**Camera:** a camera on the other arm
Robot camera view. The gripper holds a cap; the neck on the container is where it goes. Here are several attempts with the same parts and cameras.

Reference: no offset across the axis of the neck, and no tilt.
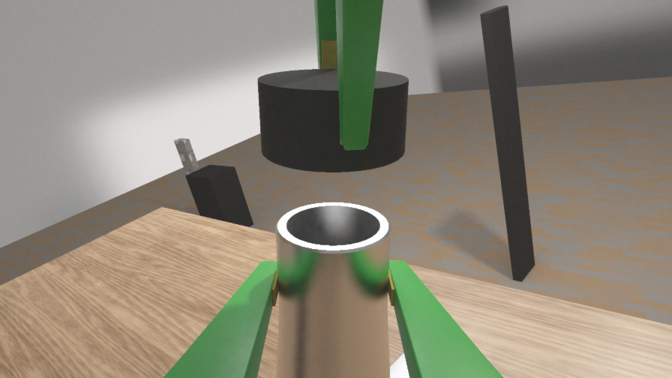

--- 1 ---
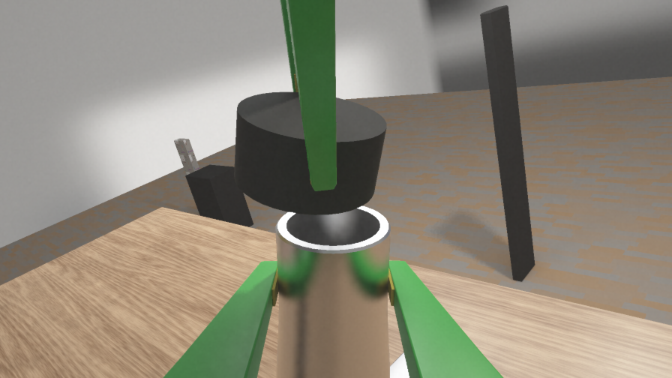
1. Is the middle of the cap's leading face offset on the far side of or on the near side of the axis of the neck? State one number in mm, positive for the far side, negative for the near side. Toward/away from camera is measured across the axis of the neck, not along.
-0.7
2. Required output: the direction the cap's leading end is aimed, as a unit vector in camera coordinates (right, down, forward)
[-0.13, 0.89, 0.44]
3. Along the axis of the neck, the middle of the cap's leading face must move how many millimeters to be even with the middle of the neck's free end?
11.9 mm

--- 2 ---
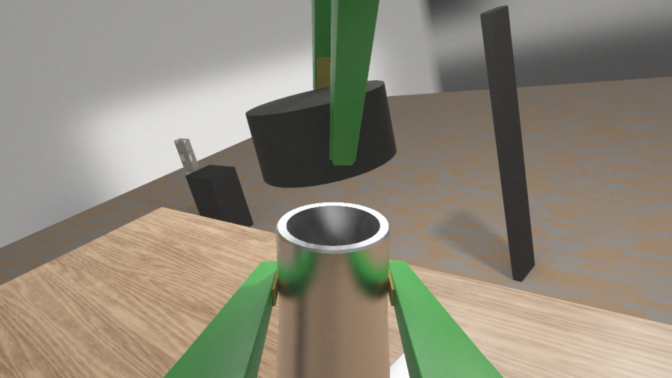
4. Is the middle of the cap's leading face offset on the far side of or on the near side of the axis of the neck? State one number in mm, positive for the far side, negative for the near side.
4.0
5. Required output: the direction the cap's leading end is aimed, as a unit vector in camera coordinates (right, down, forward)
[0.21, 0.93, 0.30]
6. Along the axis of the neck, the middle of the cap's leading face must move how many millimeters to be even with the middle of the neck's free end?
14.6 mm

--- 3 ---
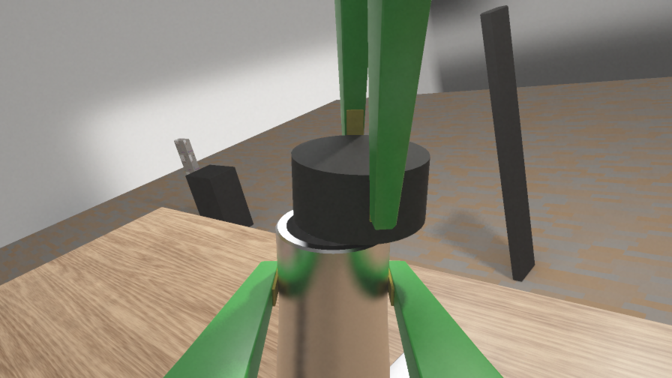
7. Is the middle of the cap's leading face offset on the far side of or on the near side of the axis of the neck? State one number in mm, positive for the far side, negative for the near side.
3.0
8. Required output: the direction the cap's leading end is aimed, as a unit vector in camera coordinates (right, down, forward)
[0.00, 0.93, 0.36]
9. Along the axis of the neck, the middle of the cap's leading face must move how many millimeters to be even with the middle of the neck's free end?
1.1 mm

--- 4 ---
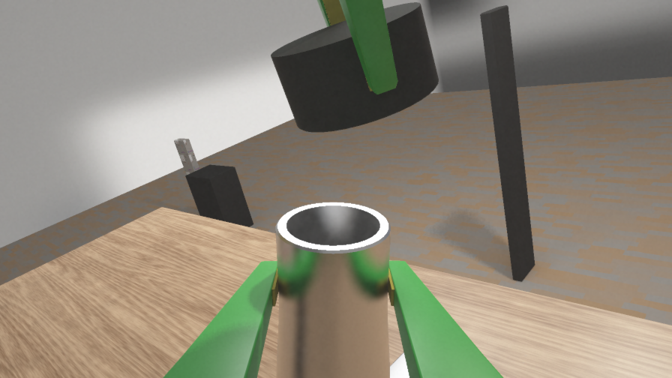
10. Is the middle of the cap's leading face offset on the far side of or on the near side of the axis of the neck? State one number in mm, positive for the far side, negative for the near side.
0.8
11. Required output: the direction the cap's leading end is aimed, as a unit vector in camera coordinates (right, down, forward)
[0.31, 0.86, 0.40]
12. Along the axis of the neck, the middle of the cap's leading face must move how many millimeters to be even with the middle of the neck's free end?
30.6 mm

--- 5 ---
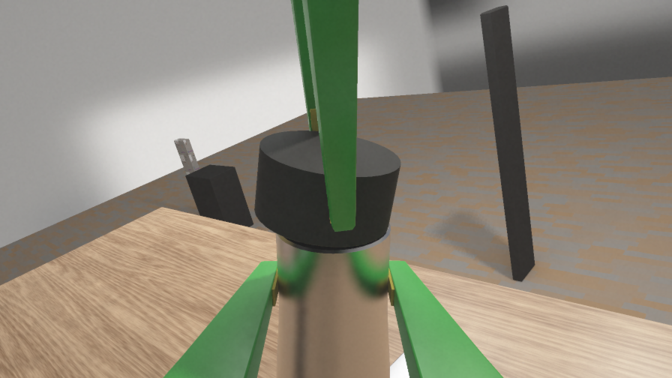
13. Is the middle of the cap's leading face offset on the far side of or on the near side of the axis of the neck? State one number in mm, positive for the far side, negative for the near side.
0.5
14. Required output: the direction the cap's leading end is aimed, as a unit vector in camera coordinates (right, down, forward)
[-0.14, 0.92, 0.37]
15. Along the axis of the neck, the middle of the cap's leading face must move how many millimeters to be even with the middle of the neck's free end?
2.4 mm
